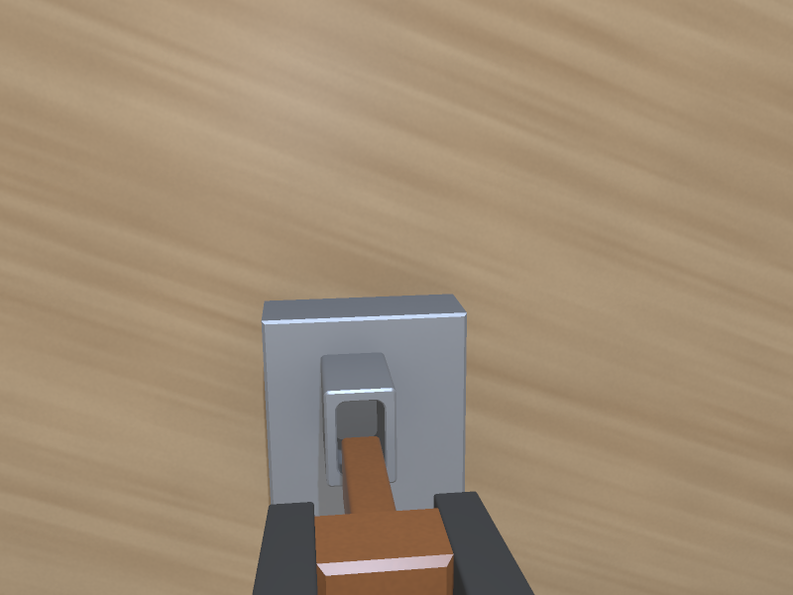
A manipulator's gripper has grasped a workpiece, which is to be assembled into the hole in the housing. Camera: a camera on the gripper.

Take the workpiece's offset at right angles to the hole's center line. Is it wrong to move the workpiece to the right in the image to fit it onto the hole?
No

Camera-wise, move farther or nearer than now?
Nearer

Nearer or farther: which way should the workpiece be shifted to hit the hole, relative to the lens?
Nearer
